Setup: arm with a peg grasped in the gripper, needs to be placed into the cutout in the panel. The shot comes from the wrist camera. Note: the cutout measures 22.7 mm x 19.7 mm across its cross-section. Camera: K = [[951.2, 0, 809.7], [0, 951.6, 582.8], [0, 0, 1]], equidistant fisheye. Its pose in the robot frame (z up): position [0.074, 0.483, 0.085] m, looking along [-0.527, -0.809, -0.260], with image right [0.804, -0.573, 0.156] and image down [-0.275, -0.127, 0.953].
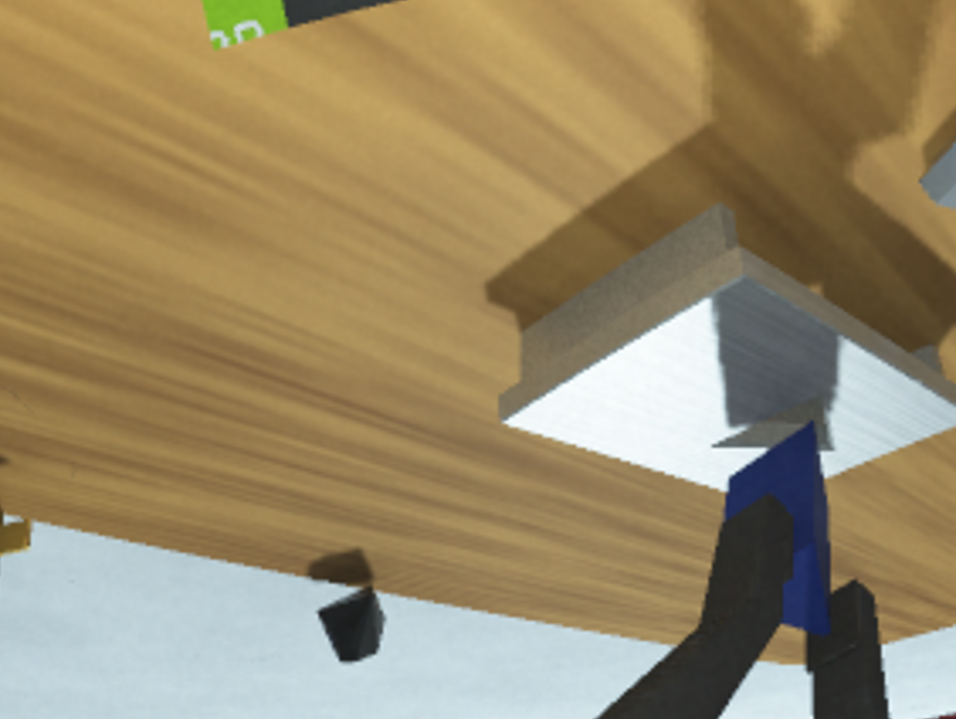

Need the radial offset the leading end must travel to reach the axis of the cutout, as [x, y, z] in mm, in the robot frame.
[1.2, 0.0, 0.0]

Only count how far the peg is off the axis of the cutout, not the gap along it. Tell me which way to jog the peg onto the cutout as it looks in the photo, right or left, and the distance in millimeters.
Right, 1.0 millimeters

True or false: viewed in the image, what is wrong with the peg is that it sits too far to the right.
False

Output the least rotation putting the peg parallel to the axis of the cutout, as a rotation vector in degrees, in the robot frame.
[32, -13, 0]

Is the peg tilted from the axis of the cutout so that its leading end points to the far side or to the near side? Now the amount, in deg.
34 deg to the far side

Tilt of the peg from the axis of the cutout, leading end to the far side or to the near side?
Far side

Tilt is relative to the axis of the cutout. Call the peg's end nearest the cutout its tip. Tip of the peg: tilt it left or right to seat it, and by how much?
Left by 6°

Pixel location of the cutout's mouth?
[789, 431]

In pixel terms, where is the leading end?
[790, 469]

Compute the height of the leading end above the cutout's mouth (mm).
7.0

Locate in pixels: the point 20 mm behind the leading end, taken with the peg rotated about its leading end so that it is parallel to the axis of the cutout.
[808, 579]

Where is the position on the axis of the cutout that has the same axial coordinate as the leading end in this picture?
[795, 467]

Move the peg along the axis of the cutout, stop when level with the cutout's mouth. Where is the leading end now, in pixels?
[784, 433]

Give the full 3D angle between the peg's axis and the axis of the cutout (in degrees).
35
